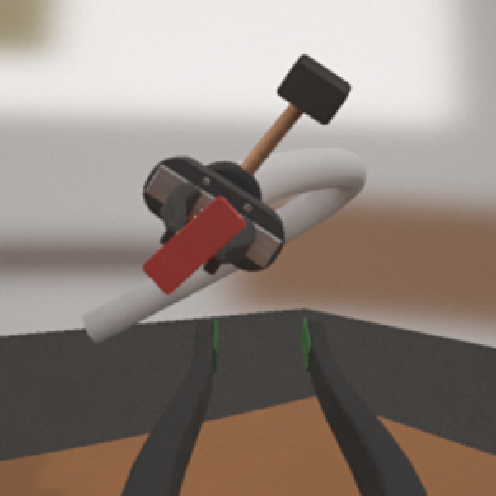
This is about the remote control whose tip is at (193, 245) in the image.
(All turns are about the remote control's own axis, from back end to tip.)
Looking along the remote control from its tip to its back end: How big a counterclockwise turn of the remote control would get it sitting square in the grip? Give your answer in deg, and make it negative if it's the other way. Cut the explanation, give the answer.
15
